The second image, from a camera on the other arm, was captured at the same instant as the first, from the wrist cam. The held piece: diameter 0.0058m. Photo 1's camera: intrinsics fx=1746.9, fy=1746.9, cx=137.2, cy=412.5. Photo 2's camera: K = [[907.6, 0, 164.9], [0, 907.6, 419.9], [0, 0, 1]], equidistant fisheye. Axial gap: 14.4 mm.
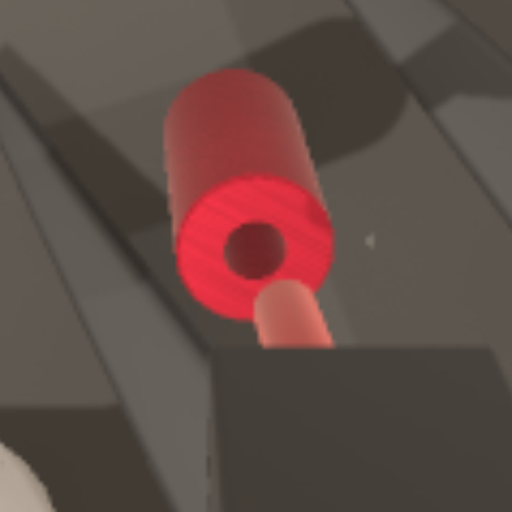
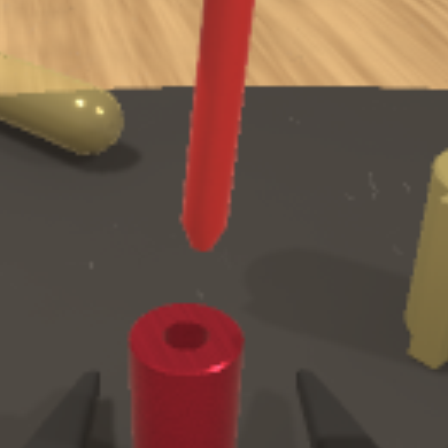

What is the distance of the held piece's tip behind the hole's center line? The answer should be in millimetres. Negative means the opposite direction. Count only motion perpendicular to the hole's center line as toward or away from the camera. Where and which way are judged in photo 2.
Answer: 0.3
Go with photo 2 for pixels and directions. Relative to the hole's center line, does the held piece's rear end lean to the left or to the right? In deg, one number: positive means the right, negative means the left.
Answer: 4
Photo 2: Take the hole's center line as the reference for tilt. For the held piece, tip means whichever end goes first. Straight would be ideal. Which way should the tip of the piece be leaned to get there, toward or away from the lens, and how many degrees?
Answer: Away from the lens, 5°
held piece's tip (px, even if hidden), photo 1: [281, 298]
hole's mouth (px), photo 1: [255, 250]
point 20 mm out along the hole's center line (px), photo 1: [273, 338]
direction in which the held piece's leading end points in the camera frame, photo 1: [-0.03, -0.36, 0.93]
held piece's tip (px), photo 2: [201, 245]
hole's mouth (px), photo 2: [186, 335]
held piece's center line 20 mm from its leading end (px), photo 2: [218, 98]
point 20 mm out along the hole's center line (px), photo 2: [188, 209]
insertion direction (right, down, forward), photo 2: [0.00, 0.72, 0.69]
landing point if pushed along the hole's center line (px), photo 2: [199, 334]
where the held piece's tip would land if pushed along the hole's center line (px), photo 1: [267, 238]
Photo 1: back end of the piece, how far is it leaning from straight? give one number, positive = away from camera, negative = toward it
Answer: -7°
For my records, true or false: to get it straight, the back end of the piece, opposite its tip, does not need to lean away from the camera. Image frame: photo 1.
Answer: False
